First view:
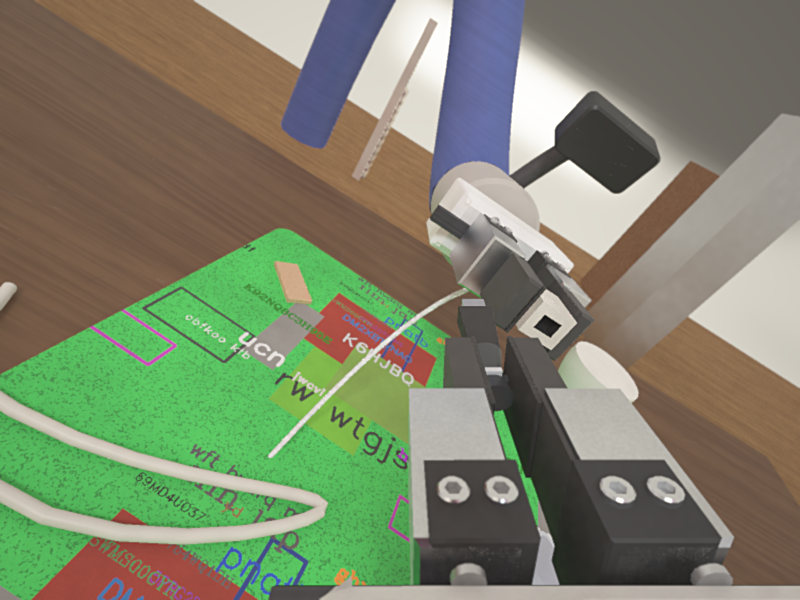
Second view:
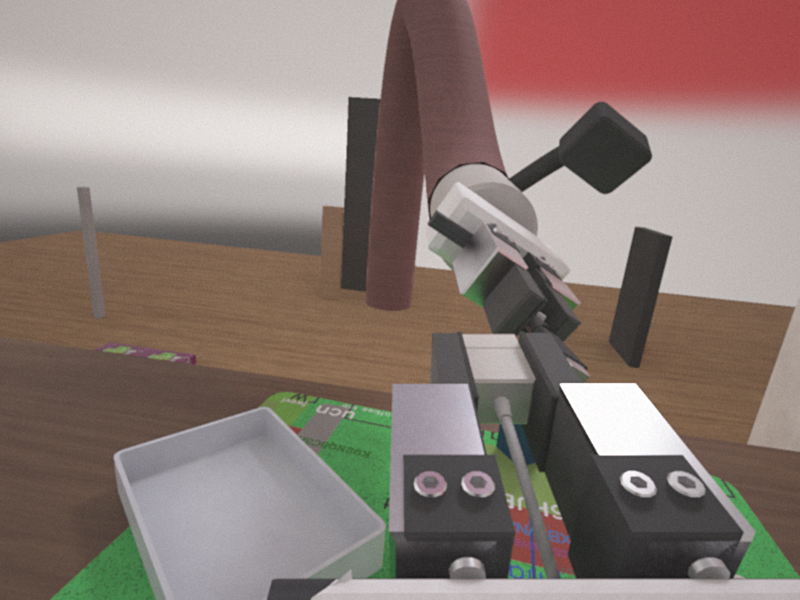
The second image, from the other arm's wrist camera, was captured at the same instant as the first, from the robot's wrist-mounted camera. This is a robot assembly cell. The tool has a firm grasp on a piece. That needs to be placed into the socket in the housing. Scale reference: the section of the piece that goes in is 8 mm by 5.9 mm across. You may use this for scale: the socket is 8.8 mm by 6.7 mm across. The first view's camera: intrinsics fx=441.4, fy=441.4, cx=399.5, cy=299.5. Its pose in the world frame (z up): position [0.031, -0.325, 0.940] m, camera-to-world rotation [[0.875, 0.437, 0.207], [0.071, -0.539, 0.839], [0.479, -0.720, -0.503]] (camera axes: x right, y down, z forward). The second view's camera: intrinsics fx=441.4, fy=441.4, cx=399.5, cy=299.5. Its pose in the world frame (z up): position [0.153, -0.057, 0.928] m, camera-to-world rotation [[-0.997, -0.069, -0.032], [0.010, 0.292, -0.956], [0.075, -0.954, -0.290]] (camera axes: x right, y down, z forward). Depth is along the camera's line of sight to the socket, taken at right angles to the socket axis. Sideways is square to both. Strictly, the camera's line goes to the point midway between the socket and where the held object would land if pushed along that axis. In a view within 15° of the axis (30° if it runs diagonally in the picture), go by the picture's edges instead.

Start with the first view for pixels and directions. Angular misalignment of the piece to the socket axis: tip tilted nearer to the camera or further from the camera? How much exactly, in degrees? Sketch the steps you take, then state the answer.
Tip at [472, 305]
50 mm back along its center line: [494, 397]
If it were straight, that would be at [498, 387]
The difference has a component of 8.6 px further from the camera
At about 2.94 px/mm, that's 8.6 / 2.94 = 2.9 mm
Its back end leans asin(2.9 / 50) = 3° that way, so its tip points nearer to the camera
Answer: 3 degrees nearer

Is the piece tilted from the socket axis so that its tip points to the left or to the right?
right

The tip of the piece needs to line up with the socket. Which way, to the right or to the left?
right

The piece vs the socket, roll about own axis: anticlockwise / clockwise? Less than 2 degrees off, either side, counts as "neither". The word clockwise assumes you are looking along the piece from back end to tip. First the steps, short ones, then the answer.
Across its tip, its midline runs from [461, 305] to [482, 305]
Matched to the socket, that would run from [463, 300] to [480, 310]
So it's rolled about 33° anticlockwise
Answer: anticlockwise

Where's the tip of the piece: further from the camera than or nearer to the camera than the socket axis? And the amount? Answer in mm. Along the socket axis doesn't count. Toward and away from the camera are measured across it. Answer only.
21.9 mm nearer

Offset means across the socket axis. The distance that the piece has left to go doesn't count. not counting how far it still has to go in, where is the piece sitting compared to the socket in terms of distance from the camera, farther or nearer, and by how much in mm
nearer, 21.9 mm
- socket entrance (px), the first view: [547, 326]
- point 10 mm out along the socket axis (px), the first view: [555, 339]
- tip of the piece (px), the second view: [575, 377]
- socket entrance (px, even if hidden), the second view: [484, 355]
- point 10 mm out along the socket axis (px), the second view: [479, 339]
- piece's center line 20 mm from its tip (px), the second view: [553, 349]
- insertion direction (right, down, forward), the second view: [0.00, 0.42, -0.91]
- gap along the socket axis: 0.4 mm
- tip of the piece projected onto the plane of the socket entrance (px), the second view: [576, 378]
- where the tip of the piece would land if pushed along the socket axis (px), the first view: [471, 305]
